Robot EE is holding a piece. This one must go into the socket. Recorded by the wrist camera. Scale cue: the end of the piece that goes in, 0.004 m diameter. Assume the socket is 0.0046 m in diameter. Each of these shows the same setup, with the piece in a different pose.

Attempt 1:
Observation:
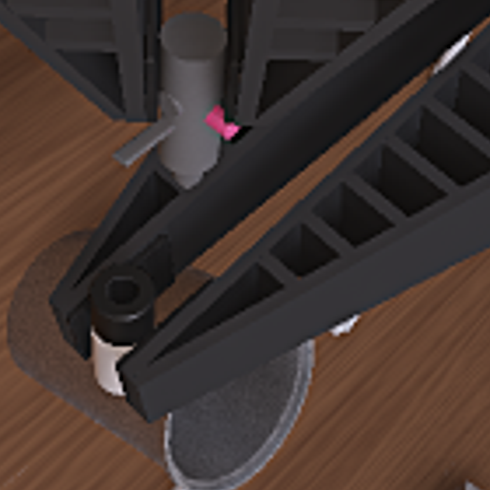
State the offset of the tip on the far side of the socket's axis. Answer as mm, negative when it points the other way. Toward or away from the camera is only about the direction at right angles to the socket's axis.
2.7
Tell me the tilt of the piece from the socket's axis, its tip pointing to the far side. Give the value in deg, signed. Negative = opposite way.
0

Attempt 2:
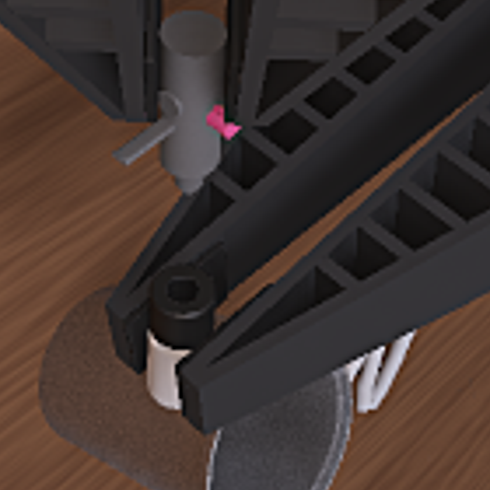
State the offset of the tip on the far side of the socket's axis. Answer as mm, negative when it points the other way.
1.2
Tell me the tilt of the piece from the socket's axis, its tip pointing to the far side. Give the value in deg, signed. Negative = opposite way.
3

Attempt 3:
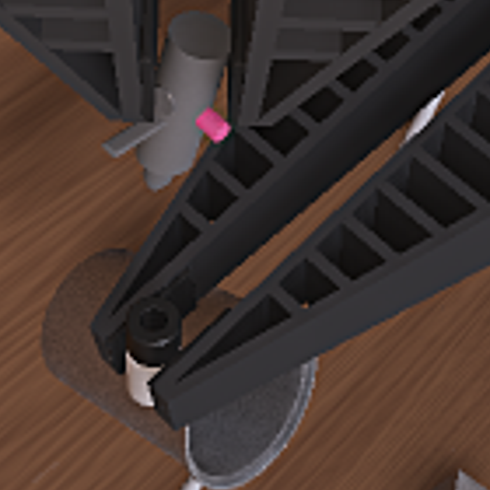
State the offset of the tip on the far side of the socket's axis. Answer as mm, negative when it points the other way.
-10.2
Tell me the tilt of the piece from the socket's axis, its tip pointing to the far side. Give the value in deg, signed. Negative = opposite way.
-3

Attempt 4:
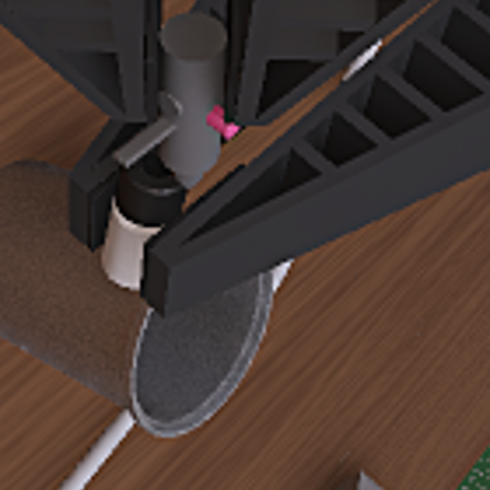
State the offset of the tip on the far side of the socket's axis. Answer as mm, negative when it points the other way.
-3.0
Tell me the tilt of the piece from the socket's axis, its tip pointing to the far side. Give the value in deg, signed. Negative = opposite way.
4

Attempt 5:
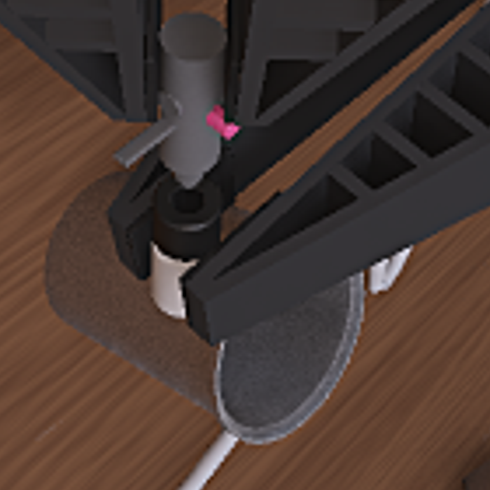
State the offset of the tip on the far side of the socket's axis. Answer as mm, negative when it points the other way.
0.0
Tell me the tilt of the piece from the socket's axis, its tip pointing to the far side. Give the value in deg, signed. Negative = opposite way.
0

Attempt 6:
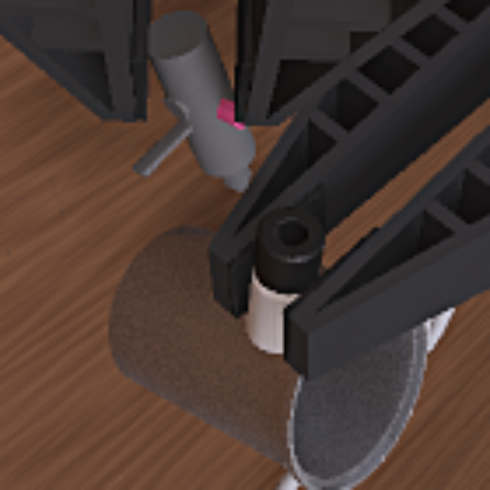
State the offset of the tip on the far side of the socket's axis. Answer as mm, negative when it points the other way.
-0.8
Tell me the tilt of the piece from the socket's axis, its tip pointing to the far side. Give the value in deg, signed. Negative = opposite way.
3
